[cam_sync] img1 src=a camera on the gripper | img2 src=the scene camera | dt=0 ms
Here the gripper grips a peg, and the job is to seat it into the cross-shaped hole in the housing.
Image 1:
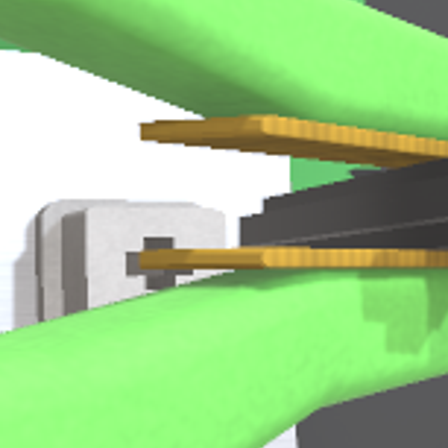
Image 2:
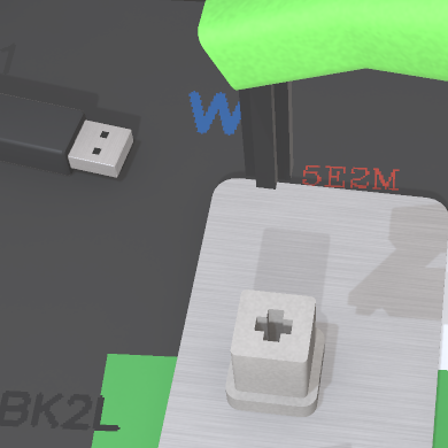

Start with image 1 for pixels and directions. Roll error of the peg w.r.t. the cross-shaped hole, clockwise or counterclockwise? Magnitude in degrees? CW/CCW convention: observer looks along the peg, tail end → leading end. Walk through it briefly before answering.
Across its leading end, its midline runs from (278, 199) to (279, 266)
Matched to the cross-shaped hole, that would run from (277, 199) to (279, 266)
So it's rolled about 1° clockwise
So: 1 degree clockwise

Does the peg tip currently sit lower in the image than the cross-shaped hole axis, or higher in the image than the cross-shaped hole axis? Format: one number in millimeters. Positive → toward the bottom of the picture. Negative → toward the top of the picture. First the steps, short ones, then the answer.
Leading end at (278, 232), cross-shaped hole at (159, 263)
Gap along the axis ≈ 52.8 mm
Pushed straight in, it lands at (148, 247)
Its miss has a component of 15.2 px toward the top of the picture
Scale that way ≈ 7.29 px/mm
Offset = 15.2 / 7.29 = 2.1 mm
So: -2.1

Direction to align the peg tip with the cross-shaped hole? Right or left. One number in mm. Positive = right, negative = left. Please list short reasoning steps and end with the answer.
Leading end at (278, 232), cross-shaped hole at (159, 263)
Gap along the axis ≈ 52.8 mm
Pushed straight in, it lands at (148, 247)
Its miss has a component of 11.5 px left
Scale that way ≈ 9.18 px/mm
Offset = 11.5 / 9.18 = 1.3 mm
So: 1.3

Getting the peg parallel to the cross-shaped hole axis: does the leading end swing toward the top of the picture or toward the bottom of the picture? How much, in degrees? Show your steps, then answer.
Leading end at (278, 232)
30 mm back along its center line: (392, 214)
If it were straight, that would be at (392, 219)
The difference has a component of 4.6 px toward the top of the picture
At about 11.23 px/mm, that's 4.6 / 11.23 = 0.4 mm
Its tail end leans asin(0.4 / 30) = 1° that way, so its leading end points toward the bottom of the picture
So: 1 degree up

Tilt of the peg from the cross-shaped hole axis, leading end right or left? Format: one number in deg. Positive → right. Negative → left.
0
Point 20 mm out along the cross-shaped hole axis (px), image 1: (202, 259)
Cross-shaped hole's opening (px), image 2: (273, 325)
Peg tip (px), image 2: (269, 170)
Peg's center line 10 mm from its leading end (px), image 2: (267, 129)
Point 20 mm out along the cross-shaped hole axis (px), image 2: (270, 270)
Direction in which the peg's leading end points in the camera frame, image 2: [-0.02, 0.51, 0.86]
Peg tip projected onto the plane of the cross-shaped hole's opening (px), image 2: (277, 335)
